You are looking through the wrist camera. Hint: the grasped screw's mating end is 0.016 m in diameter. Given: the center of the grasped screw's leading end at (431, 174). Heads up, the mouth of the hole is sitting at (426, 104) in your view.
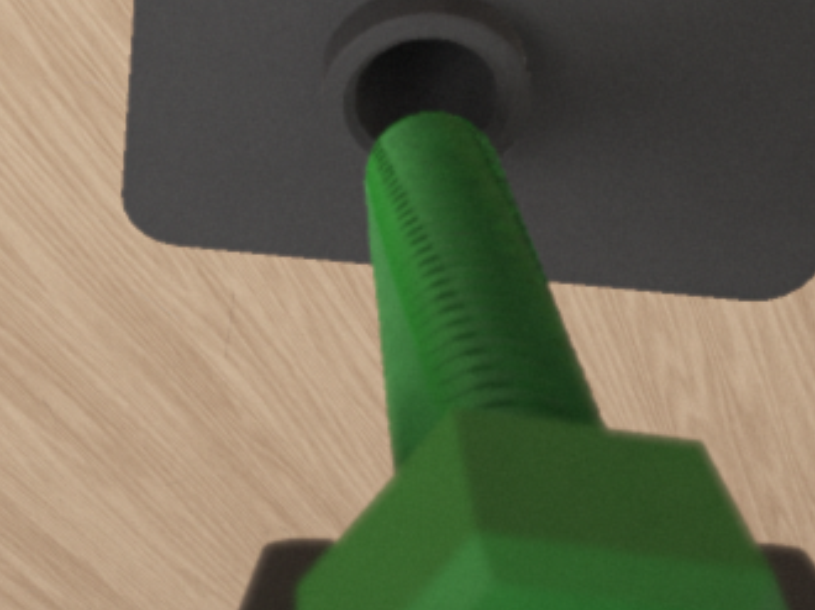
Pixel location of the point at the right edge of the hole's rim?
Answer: (499, 97)
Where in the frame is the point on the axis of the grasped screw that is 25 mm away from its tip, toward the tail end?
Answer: (450, 249)
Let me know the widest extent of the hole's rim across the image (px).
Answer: 145
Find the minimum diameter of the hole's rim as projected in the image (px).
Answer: 117
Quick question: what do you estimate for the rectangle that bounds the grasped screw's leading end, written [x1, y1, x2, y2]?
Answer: [370, 114, 493, 232]
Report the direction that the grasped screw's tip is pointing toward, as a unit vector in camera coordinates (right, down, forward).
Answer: [0.02, -0.21, 0.98]
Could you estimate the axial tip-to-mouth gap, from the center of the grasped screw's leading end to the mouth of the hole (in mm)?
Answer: 8.0
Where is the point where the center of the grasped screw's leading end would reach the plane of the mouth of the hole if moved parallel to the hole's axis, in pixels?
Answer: (427, 133)
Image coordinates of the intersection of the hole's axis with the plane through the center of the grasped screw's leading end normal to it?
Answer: (431, 144)
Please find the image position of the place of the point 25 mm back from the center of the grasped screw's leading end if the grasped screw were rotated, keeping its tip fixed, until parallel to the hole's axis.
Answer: (448, 324)
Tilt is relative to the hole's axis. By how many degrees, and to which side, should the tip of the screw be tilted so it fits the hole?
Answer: 2° to the right
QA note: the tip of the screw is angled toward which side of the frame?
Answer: Left
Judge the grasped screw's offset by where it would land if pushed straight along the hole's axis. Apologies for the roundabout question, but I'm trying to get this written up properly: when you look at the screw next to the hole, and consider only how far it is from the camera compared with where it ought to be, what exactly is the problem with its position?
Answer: It's too far from the camera
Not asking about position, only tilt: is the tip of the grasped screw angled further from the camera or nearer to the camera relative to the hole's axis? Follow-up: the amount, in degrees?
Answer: 20 degrees further
